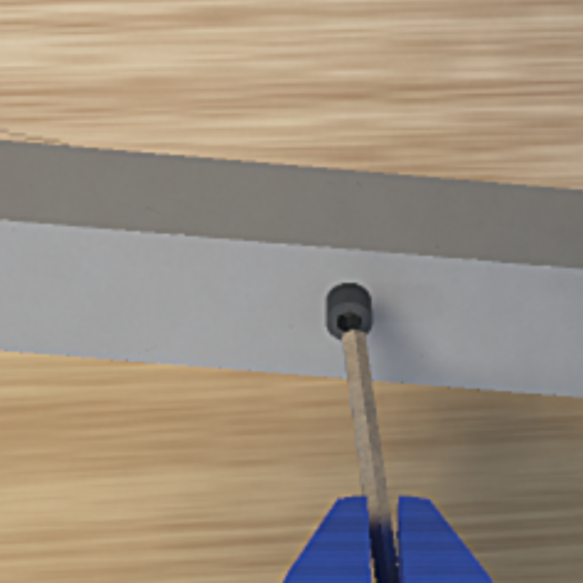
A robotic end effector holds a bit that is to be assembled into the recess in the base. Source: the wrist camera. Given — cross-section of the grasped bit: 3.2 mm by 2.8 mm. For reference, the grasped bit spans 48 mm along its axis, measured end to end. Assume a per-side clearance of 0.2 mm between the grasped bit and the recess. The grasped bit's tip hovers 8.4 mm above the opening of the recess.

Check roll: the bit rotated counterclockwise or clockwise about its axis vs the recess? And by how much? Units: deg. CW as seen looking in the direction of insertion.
Can't tell exactly from this view: probably between 17° clockwise and 11° counterclockwise. A closer look or another angle would help.
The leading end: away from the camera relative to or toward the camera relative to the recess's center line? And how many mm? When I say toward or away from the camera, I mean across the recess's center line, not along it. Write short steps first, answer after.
Leading end at (353, 336), recess at (349, 322)
Gap along the axis ≈ 8.4 mm
Pushed straight in, it lands at (352, 299)
Its miss has a component of 22.9 px toward the camera
Scale that way ≈ 6.45 px/mm
Offset = 22.9 / 6.45 = 3.6 mm
Answer: Toward, 3.6 mm
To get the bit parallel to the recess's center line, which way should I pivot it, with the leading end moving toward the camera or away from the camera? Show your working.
Leading end at (353, 336)
30 mm back along its center line: (382, 548)
If it were straight, that would be at (358, 490)
The difference has a component of 71.0 px away from the camera
At about 6.81 px/mm, that's 71.0 / 6.81 = 10.4 mm
Its back end leans asin(10.4 / 30) = 20° that way, so its leading end points toward the camera
Answer: Away
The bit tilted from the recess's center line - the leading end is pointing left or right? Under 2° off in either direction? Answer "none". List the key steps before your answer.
Leading end at (353, 336)
30 mm back along its center line: (382, 548)
If it were straight, that would be at (358, 490)
The difference has a component of 22.1 px right
At about 8.96 px/mm, that's 22.1 / 8.96 = 2.5 mm
Its back end leans asin(2.5 / 30) = 5° that way, so its leading end points left
Answer: Left
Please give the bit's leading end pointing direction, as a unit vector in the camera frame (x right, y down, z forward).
[-0.09, -0.82, 0.57]
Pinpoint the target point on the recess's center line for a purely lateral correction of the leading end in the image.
(350, 359)
